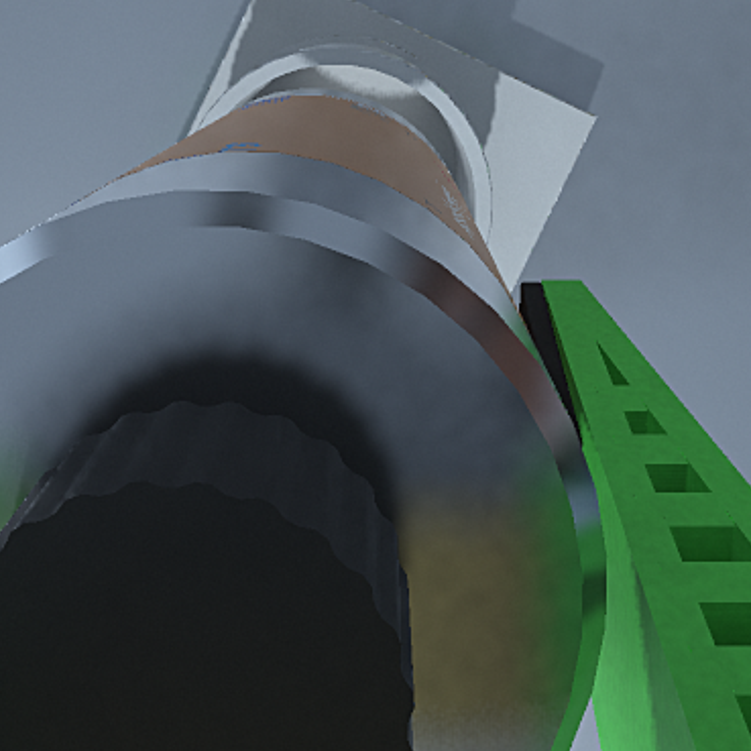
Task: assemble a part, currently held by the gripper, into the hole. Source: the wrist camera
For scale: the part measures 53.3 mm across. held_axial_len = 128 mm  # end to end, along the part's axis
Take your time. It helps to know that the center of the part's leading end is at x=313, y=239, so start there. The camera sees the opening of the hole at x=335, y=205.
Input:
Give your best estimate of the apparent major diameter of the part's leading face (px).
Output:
281

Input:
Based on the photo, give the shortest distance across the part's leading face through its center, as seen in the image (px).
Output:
277

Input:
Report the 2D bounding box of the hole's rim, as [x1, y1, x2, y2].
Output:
[194, 64, 475, 344]

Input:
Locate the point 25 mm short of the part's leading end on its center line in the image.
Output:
x=303, y=273

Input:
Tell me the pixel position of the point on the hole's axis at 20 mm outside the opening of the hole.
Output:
x=331, y=222

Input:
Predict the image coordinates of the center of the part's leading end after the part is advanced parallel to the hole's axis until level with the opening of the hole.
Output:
x=324, y=200

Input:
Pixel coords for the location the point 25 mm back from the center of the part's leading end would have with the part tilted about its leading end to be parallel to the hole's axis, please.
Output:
x=304, y=273

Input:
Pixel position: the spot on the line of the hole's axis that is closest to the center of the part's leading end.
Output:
x=326, y=245

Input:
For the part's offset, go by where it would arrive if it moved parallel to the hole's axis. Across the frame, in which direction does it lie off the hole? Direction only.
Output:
left

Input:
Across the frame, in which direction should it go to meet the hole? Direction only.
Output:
right

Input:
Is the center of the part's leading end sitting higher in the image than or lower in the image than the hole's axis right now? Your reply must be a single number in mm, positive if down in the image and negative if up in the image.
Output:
-1

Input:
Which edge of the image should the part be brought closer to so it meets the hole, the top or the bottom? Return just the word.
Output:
bottom

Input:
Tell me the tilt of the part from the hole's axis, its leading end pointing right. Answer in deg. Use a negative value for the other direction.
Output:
0.3

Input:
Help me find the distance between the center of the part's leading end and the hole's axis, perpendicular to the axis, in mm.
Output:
2
